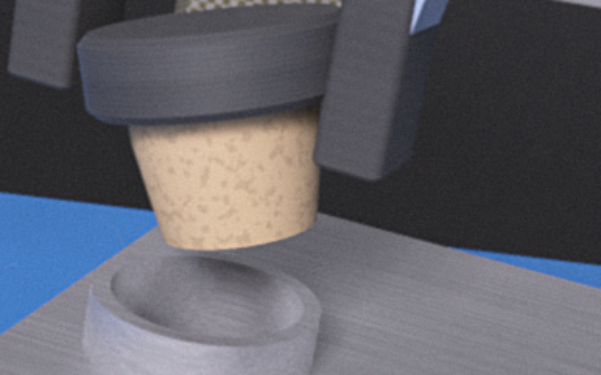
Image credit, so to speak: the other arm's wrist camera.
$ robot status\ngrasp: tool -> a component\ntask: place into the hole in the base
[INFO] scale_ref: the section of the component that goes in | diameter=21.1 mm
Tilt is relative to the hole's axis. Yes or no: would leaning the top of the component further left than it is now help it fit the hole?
no
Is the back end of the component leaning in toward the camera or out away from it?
away
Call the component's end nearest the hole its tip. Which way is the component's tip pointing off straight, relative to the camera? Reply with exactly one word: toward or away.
toward
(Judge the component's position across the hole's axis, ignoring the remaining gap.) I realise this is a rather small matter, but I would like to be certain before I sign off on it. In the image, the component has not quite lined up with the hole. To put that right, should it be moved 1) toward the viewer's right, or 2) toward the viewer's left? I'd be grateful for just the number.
2
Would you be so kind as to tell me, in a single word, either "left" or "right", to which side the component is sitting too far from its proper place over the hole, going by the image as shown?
right
